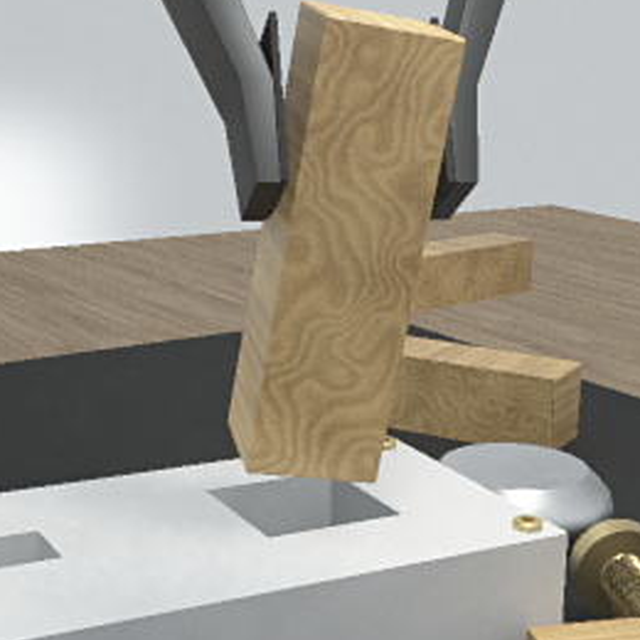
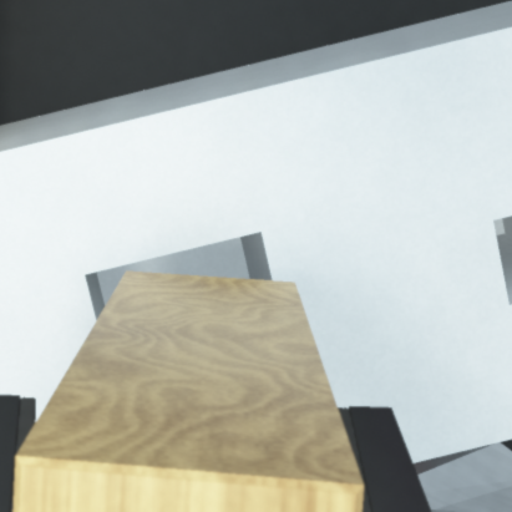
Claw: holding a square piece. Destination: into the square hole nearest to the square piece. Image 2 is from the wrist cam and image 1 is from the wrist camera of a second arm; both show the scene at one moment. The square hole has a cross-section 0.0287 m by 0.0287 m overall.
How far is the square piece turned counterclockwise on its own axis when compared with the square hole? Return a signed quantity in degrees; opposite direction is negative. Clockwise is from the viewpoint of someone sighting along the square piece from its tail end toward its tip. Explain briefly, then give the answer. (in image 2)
Across its tip, its midline runs from (126, 352) to (285, 364)
Matched to the square hole, that would run from (128, 374) to (284, 341)
So it's rolled about 16° clockwise
Answer: -16
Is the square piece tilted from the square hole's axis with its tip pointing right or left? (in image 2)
right
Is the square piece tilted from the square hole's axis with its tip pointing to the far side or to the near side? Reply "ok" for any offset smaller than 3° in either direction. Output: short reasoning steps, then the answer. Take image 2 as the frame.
If it were straight, the square piece would be seen about 20° from end-on
It's seen about 14° from end-on
Its tail end leans 20 - 14 = 6° to the near side, so its tip points to the far side
Answer: far side
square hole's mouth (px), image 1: (302, 502)
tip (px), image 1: (299, 453)
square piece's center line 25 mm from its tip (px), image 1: (322, 333)
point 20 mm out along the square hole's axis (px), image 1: (304, 404)
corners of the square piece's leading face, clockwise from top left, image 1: (230, 425), (346, 436), (372, 483), (247, 473)
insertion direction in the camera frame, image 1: [-0.04, 0.97, 0.22]
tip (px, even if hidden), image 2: (205, 358)
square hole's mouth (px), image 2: (193, 338)
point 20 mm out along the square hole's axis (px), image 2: (207, 381)
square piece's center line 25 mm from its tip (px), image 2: (200, 405)
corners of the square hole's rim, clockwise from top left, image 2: (84, 274), (261, 231), (299, 400), (127, 442)
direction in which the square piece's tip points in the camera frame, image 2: [0.10, -0.06, 0.99]
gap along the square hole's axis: 10.1 mm
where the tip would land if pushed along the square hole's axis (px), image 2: (198, 337)
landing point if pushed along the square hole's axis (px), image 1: (298, 502)
